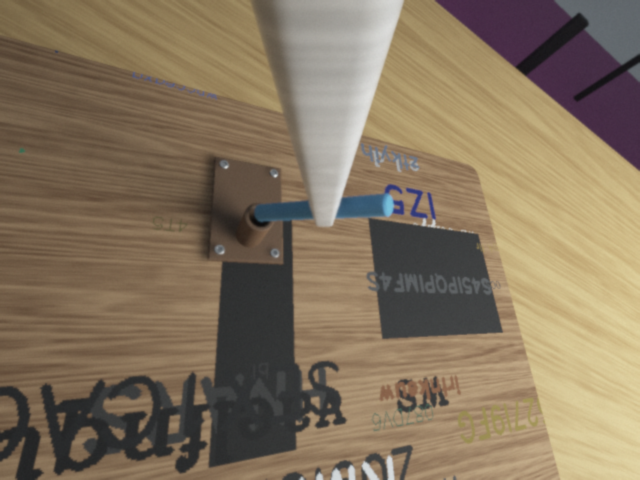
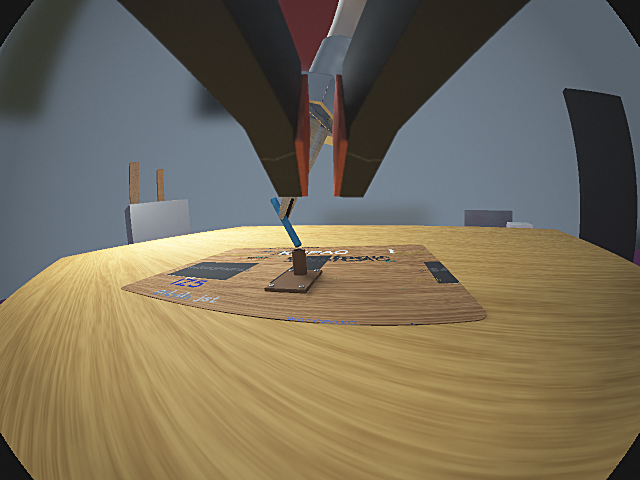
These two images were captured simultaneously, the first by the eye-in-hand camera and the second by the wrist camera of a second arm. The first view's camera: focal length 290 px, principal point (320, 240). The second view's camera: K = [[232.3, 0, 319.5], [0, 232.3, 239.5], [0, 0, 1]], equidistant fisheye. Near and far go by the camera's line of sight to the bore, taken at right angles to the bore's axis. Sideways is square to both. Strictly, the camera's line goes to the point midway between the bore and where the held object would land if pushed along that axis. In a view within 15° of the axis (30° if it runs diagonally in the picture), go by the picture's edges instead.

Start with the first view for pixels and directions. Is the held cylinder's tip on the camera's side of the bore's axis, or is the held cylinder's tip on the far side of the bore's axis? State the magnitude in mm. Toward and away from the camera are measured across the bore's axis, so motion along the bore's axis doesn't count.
0 mm
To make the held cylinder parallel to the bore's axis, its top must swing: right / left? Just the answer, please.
left
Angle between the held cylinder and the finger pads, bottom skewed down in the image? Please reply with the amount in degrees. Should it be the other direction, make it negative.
-12
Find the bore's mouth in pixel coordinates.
(259, 216)
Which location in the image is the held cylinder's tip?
(259, 212)
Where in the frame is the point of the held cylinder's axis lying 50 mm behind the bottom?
(351, 207)
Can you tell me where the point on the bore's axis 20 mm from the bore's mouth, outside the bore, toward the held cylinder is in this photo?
(270, 198)
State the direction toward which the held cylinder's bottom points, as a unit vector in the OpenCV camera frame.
[-0.82, -0.01, 0.58]
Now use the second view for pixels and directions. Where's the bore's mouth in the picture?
(298, 249)
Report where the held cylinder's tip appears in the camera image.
(298, 246)
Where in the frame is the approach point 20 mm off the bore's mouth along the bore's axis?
(296, 231)
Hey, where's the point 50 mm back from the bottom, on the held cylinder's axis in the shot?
(278, 209)
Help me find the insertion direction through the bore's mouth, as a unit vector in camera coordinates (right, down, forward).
[0.07, 0.99, 0.14]
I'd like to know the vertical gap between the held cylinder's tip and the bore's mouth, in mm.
4 mm
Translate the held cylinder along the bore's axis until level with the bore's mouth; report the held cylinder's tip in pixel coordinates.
(299, 249)
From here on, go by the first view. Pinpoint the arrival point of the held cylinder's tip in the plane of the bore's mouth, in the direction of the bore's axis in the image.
(257, 216)
